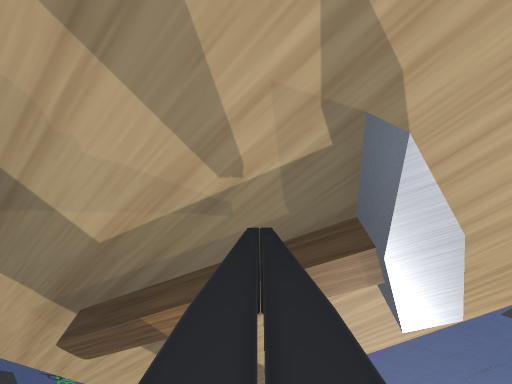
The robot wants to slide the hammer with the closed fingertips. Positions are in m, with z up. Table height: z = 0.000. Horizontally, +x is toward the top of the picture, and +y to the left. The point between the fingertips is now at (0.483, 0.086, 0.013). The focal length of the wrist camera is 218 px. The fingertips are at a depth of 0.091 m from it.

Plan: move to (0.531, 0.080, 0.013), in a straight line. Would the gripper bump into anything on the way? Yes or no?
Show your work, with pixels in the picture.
Path of the gripper's tip: (259, 233) to (279, 112)
Height above the table: 0.013 m to 0.013 m
Nothing is in the way.
Answer: No
